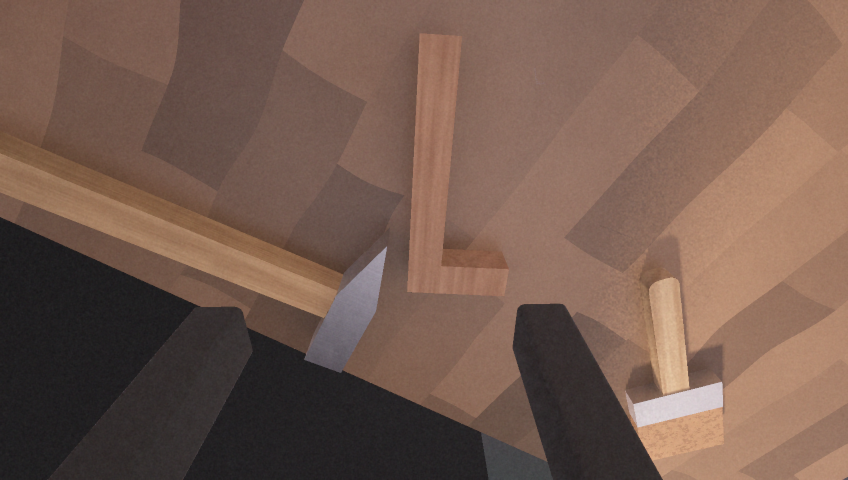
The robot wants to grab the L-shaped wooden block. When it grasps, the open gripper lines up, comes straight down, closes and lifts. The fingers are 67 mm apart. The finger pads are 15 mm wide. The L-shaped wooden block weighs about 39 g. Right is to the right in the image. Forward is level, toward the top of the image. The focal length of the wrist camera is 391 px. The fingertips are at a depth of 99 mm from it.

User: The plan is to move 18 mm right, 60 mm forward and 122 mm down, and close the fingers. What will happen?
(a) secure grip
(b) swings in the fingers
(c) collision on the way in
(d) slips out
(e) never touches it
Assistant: a

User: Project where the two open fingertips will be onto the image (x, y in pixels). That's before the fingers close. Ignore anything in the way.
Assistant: (365, 56) and (508, 56)

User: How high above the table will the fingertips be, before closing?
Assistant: 8 mm

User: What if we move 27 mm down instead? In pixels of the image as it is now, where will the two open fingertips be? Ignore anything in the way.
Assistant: (283, 272) and (495, 270)

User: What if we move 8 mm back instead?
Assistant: (255, 353) and (510, 350)
